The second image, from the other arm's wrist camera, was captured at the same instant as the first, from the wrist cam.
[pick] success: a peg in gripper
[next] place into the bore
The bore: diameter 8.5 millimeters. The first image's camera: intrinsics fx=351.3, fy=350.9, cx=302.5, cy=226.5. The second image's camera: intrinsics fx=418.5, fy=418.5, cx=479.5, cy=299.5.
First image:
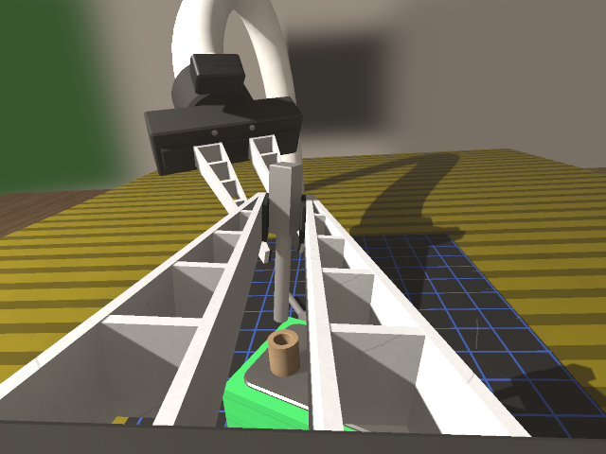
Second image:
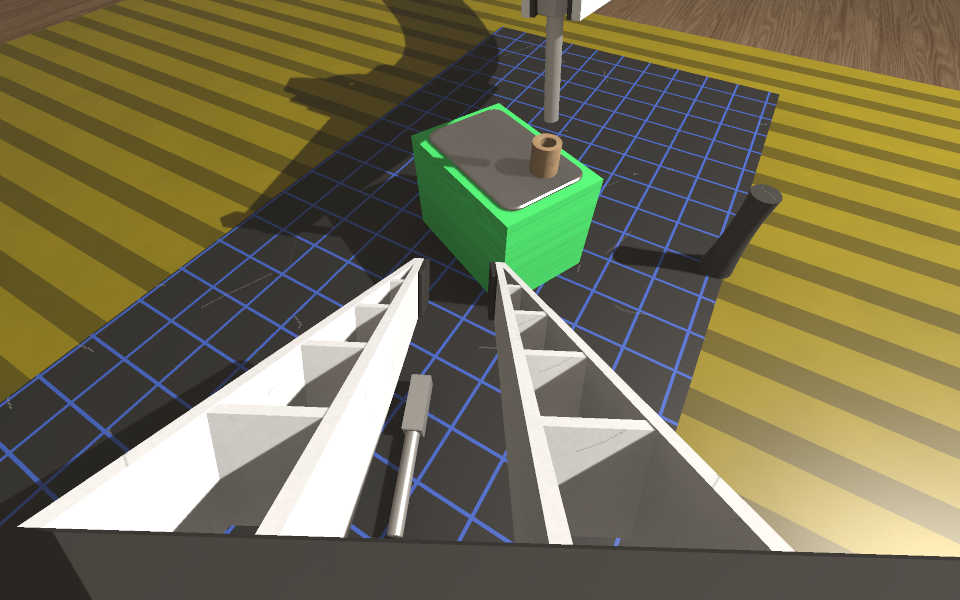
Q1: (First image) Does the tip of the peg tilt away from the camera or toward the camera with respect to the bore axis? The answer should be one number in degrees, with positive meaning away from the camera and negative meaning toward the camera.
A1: 1

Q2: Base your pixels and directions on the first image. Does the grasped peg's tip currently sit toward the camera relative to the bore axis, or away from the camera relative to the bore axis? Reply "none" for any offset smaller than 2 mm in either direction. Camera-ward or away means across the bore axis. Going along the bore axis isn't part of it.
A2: none

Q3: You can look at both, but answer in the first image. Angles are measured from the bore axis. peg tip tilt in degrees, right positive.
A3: -6

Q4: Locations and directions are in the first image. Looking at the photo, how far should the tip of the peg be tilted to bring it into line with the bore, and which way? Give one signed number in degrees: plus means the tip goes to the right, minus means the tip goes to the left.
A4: 6°
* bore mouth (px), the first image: (282, 338)
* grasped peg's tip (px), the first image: (280, 318)
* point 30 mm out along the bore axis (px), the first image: (277, 283)
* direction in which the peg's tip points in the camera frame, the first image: [-0.05, 0.94, 0.34]
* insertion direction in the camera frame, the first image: [0.06, 0.94, 0.34]
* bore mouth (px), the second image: (547, 142)
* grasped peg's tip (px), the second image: (551, 119)
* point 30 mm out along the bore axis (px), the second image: (556, 79)
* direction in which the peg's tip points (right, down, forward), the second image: [0.09, 0.63, 0.77]
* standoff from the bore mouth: 11.4 mm
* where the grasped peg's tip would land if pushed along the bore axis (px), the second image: (547, 141)
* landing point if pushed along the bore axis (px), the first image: (282, 339)
